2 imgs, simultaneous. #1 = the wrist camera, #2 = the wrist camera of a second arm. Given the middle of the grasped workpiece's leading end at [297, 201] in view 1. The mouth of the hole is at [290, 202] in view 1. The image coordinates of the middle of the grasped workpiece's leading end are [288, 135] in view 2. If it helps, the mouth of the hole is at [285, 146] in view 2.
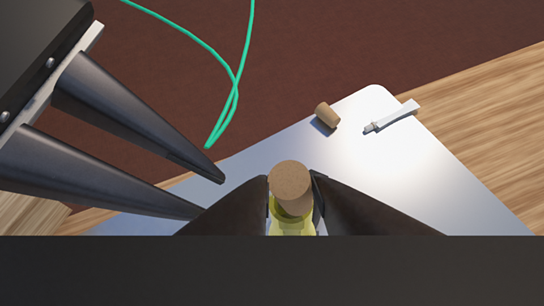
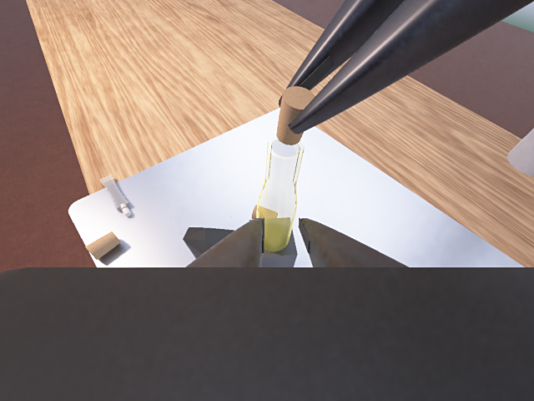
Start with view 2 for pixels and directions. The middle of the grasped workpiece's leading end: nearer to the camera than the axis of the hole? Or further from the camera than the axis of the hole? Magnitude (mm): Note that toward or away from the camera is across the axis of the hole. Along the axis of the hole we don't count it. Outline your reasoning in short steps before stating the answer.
View 2: tip at [288, 135], hole at [285, 146]
View 1: tip at [297, 201], hole at [290, 202]
Let g be the gap along the axis, d the offset away from view 2's camera, and s the offset to the right in view 2
s ≈ 0.7 mm
In view 2 it looks 7.3 mm out along the axis: 0.77 g + 0.64 d = 7.3
In view 1 it looks 3.5 mm across the axis (right is positive): 0.94 d - 0.35 s = 3.5
Solving: g = 6.2 mm, d = 4.0 mm
Answer: further, 4.0 mm

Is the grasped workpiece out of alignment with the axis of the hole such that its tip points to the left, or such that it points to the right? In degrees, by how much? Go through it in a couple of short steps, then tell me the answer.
Tip at [288, 135]
20 mm back along its center line: [295, 111]
If it were straight, that would be at [292, 108]
The difference has a component of 3.3 px to the right
At about 1.69 px/mm, that's 3.3 / 1.69 = 2.0 mm
Its tail end leans asin(2.0 / 20) = 6° that way, so its tip points to the left
Answer: left, 6°

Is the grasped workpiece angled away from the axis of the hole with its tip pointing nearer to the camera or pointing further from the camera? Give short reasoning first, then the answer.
If it were straight, the grasped workpiece would be seen about 53° from end-on
It's seen about 47° from end-on
Its tail end leans 53 - 47 = 6° nearer to the camera, so its tip points further from the camera
Answer: further
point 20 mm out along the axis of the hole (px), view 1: [290, 186]
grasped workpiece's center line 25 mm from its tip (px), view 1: [290, 183]
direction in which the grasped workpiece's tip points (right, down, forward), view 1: [0.20, 0.45, 0.87]
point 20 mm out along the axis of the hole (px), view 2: [289, 121]
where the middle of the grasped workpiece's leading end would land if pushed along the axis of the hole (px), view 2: [287, 143]
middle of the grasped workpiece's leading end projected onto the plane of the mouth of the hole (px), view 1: [297, 205]
